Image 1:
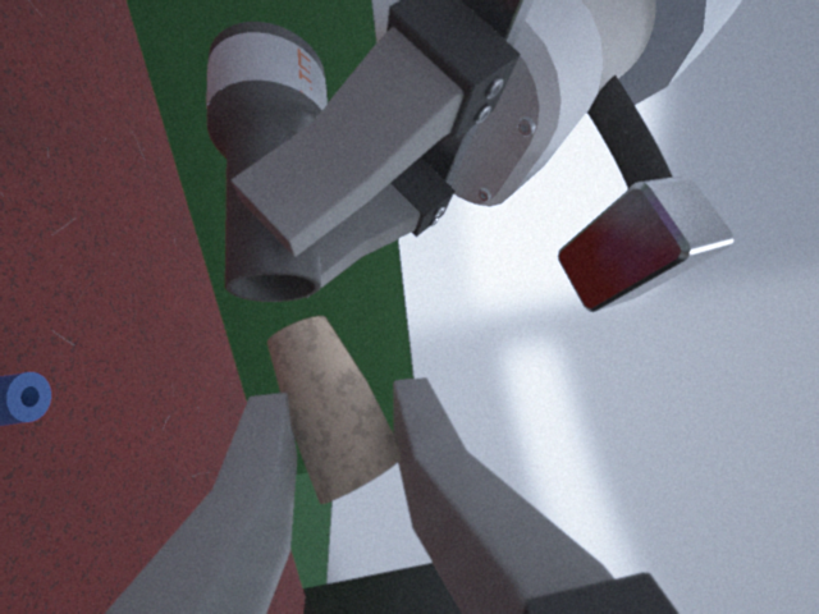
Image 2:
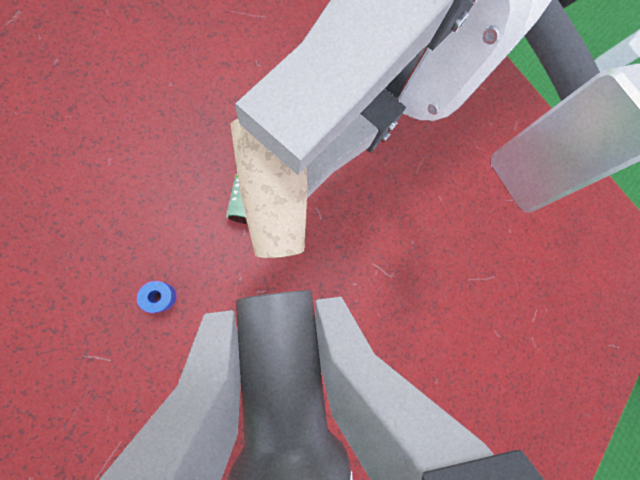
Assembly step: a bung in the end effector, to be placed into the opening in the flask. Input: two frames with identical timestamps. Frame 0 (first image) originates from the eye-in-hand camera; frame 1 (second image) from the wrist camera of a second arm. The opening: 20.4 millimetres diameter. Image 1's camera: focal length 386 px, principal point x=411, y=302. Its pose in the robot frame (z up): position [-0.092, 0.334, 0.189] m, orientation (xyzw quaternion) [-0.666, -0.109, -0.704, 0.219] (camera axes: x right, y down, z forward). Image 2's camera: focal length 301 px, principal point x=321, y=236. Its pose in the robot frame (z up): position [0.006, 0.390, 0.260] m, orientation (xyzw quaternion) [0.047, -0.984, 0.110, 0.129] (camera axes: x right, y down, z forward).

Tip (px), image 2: x=279, y=252

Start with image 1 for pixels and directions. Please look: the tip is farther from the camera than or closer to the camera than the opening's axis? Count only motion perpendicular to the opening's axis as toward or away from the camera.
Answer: Closer
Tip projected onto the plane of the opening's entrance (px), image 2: x=283, y=293
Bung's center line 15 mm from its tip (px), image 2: x=275, y=202
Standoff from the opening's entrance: 12 mm

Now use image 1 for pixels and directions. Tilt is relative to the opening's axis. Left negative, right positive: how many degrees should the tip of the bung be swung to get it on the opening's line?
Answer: 20°

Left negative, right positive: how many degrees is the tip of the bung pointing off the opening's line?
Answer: -20°
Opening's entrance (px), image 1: x=275, y=288
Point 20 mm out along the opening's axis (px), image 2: x=269, y=233
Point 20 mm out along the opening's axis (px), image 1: x=277, y=365
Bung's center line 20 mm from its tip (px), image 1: x=331, y=406
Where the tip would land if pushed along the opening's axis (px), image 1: x=295, y=283
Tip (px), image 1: x=297, y=331
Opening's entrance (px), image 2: x=274, y=295

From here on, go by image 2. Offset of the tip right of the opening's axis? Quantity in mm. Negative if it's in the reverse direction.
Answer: 3

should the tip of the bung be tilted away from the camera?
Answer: no
